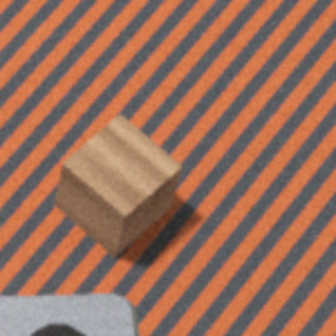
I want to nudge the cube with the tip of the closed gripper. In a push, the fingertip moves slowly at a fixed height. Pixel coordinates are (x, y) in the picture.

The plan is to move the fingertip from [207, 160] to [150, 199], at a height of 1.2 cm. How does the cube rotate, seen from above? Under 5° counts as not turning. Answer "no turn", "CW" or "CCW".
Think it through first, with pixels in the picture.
In the picture, it goes mostly left.
The center of mass is at [117, 186].
The push's line passes below the center of mass.
Pushing left, below the center of mass, turns it clockwise.
Answer: CW
